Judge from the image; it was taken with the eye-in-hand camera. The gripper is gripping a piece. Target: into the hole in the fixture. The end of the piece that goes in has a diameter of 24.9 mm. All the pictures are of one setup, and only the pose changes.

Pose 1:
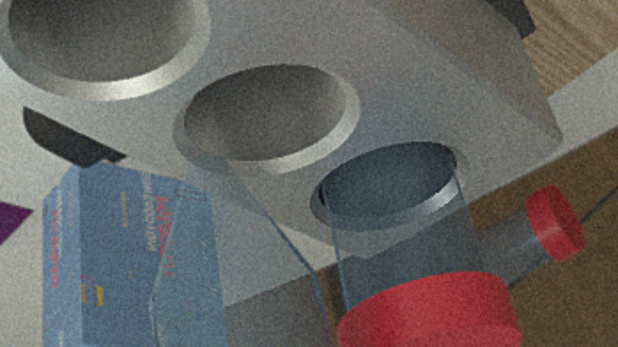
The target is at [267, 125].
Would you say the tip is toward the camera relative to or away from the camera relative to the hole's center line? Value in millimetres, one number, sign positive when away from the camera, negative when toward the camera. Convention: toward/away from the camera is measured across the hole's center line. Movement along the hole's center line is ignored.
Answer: 2
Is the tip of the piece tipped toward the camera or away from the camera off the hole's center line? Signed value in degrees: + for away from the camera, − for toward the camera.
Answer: -5
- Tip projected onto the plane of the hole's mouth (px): [204, 140]

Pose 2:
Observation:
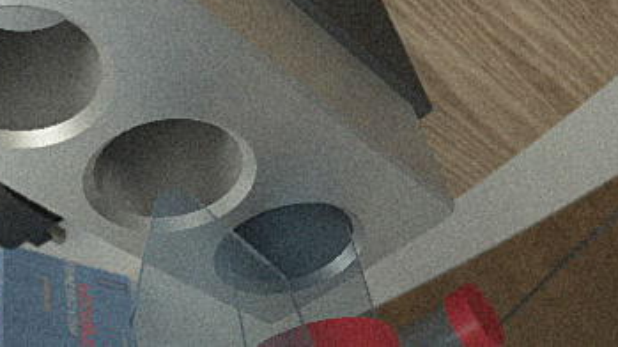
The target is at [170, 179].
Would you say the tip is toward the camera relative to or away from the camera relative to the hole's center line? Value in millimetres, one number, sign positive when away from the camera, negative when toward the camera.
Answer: -4
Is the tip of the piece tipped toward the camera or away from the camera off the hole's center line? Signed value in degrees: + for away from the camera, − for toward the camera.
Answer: -2
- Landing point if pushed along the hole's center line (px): [167, 165]

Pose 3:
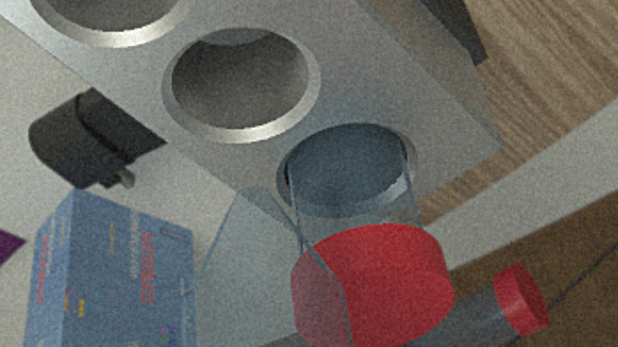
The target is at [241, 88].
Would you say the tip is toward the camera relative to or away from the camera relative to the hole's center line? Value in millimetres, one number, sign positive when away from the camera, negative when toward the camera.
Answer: 0
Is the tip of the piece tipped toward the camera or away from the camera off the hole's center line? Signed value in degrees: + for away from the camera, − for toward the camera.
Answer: 0
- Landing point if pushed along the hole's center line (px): [241, 88]

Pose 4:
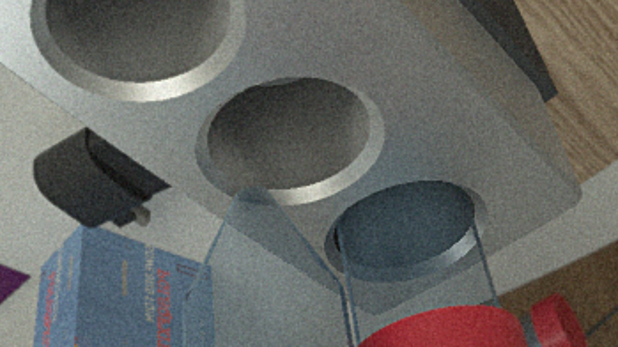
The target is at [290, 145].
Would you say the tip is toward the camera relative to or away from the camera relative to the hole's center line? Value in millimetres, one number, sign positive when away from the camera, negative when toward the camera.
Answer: 12
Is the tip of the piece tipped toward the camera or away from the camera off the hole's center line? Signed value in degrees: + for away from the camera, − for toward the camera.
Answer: 1
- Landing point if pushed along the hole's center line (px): [252, 197]

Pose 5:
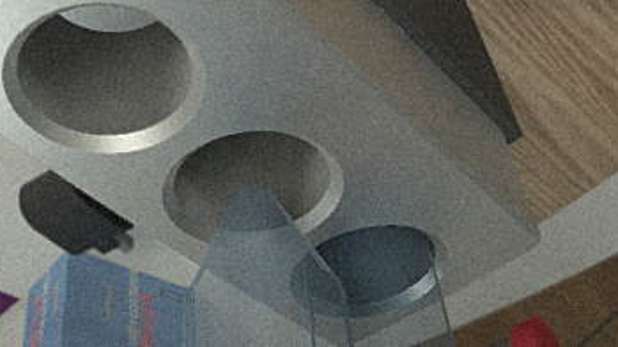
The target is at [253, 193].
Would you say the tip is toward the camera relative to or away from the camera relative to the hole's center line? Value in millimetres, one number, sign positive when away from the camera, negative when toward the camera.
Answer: 1
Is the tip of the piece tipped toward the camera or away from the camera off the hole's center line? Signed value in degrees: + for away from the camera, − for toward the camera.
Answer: 0
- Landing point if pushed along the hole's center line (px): [252, 196]

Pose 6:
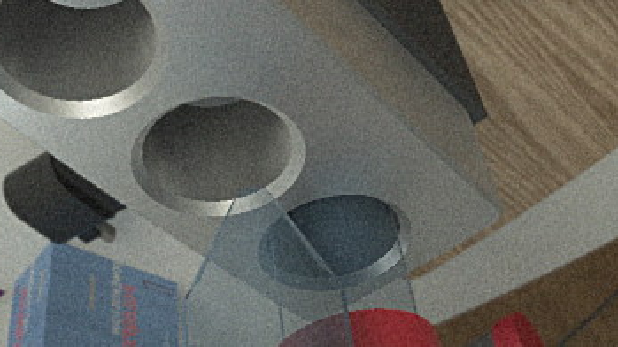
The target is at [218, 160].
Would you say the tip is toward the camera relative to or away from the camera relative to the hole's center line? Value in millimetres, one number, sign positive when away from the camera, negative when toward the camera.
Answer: 1
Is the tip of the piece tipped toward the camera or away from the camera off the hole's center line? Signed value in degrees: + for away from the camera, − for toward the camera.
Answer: -1
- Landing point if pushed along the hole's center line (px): [248, 161]

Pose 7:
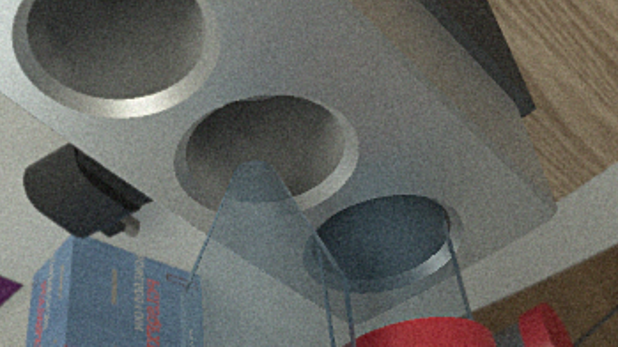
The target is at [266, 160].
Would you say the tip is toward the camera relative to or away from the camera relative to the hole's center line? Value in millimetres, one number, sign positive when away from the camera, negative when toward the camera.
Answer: -1
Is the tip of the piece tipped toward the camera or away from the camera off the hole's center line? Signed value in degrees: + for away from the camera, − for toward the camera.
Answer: -10
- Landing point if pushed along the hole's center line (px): [252, 159]

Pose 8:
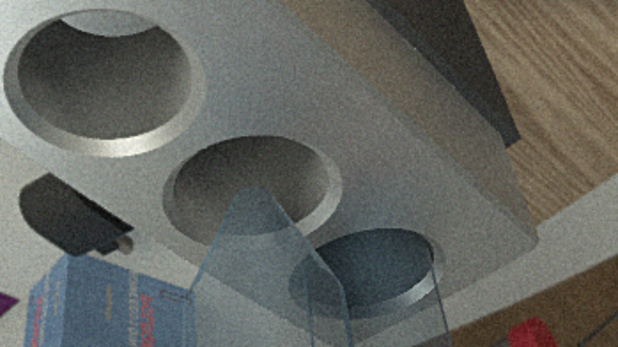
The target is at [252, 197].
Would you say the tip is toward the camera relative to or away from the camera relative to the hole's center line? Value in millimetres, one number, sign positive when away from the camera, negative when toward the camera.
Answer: 0
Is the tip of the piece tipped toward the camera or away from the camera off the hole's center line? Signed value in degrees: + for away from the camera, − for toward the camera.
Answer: 0
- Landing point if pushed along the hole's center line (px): [252, 196]
